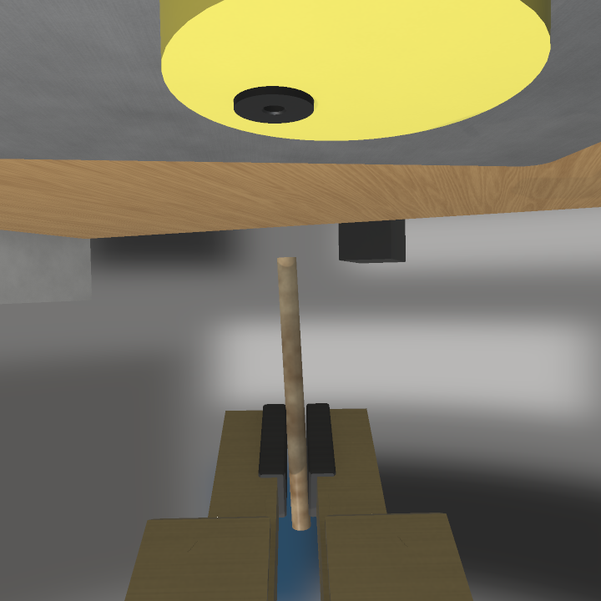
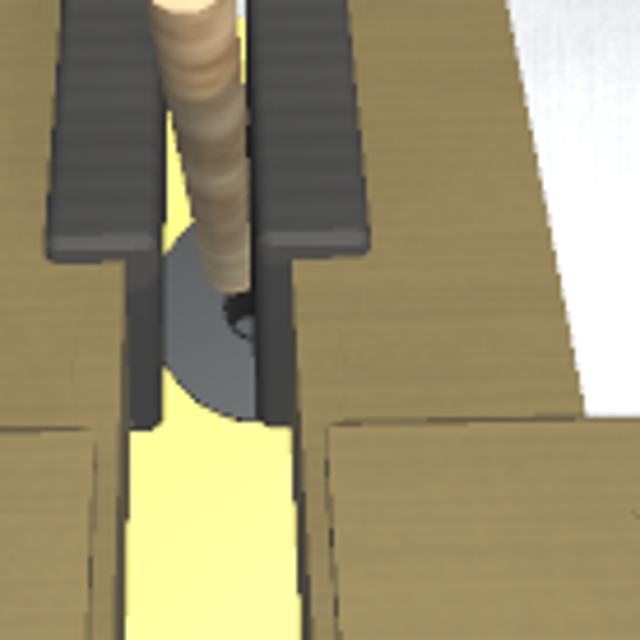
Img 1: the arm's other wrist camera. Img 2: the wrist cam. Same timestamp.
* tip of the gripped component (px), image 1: (286, 257)
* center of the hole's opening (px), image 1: (274, 110)
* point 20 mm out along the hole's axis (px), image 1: (275, 190)
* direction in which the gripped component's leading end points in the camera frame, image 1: [-0.05, -1.00, -0.06]
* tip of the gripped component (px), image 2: (232, 261)
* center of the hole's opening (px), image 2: (256, 306)
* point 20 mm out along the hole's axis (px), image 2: (260, 265)
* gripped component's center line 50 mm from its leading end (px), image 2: (202, 75)
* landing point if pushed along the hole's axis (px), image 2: (229, 338)
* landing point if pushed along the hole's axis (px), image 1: (284, 105)

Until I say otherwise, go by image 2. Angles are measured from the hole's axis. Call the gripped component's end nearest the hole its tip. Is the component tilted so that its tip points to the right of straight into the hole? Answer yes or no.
yes

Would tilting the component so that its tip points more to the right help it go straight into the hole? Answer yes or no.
no

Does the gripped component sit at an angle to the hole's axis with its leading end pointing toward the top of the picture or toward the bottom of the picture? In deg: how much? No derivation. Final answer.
down, 1°

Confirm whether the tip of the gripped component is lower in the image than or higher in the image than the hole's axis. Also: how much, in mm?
lower, 2.9 mm

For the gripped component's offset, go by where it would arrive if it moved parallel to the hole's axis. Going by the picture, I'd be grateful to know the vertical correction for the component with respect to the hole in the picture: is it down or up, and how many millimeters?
Up, 2.9 mm

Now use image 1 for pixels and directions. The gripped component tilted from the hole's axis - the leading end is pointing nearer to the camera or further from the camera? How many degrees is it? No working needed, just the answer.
nearer, 1°
